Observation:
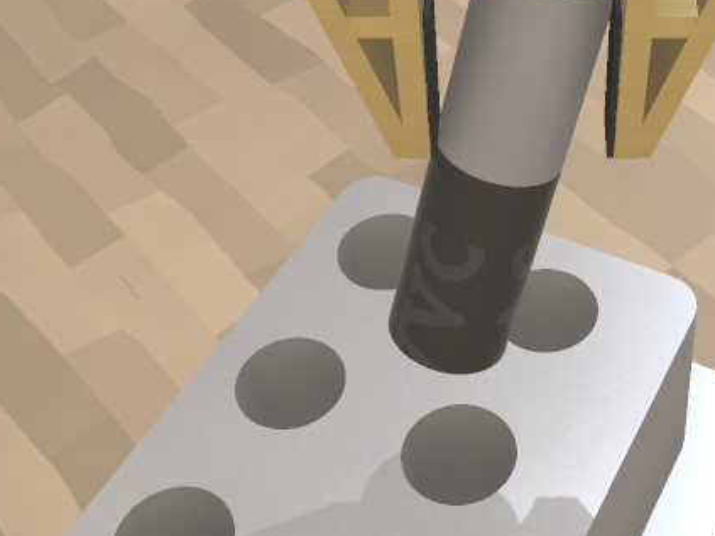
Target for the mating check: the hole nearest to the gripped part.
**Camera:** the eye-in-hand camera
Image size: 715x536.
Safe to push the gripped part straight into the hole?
No. Tilt the gripped part's top 16.4° left and 9.4° towards the camera, pivoting on its bottom. Move the gripped part 1 mm towards the camera. Then slide it straight in.
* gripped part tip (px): (447, 333)
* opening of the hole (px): (458, 453)
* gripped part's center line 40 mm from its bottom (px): (529, 45)
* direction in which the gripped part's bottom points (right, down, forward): [-0.24, 0.84, 0.48]
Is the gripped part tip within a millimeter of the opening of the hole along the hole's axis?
no
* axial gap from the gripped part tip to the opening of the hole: 24 mm
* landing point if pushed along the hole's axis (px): (458, 448)
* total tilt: 18.8°
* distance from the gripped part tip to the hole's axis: 1 mm
